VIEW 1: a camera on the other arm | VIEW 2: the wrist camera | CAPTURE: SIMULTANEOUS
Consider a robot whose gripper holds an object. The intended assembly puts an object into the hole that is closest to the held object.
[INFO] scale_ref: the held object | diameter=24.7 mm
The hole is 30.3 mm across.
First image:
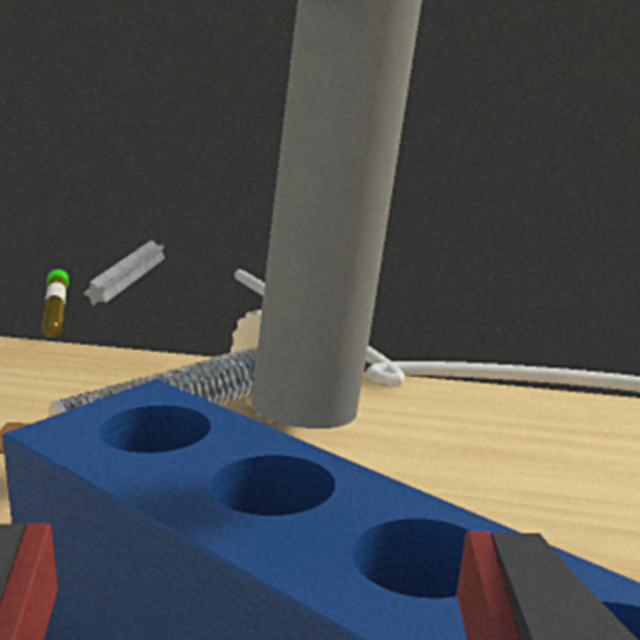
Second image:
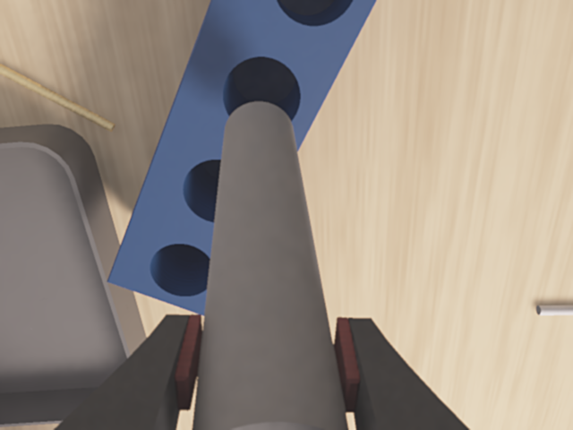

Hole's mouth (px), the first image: (272, 483)
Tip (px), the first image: (304, 405)
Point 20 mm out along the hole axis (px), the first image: (272, 407)
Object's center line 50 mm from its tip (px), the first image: (333, 193)
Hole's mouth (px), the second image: (261, 97)
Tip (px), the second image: (259, 135)
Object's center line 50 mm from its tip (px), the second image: (262, 214)
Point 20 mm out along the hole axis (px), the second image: (260, 111)
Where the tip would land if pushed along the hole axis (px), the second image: (261, 117)
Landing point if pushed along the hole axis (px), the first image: (304, 489)

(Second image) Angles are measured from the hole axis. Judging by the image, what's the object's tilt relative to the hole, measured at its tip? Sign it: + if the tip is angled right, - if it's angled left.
-4°

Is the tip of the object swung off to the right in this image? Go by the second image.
No.

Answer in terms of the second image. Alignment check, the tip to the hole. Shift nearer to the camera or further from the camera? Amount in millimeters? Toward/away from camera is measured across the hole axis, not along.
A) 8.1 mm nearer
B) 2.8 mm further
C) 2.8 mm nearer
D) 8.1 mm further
A

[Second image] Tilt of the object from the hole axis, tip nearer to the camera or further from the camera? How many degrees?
Nearer, 6°
